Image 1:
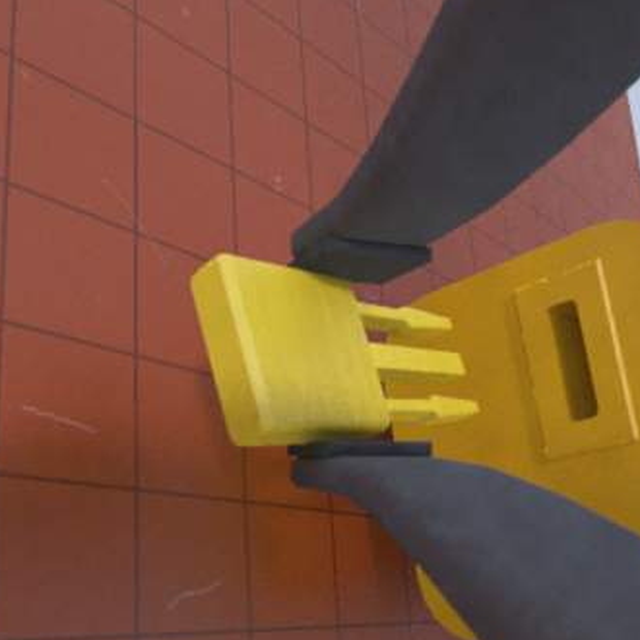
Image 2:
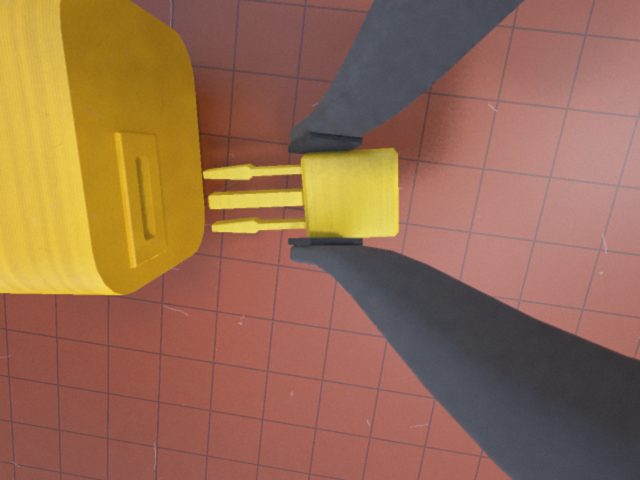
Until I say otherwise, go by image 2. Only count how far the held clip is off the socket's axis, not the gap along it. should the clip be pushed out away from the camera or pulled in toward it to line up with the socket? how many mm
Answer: pulled in toward the camera, 16.2 mm

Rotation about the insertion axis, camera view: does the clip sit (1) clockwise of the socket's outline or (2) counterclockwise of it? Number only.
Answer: 2

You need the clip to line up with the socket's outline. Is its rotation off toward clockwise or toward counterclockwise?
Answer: It's off toward counterclockwise.

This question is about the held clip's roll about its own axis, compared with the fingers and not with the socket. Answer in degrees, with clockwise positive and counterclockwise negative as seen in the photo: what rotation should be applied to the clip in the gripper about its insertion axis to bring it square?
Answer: +19°

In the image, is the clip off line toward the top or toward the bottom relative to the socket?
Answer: Toward the bottom

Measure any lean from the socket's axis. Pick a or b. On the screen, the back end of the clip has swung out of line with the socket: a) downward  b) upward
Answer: b

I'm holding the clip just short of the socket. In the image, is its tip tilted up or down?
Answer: Down

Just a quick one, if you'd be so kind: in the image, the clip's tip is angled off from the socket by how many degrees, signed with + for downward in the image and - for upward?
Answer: +2°
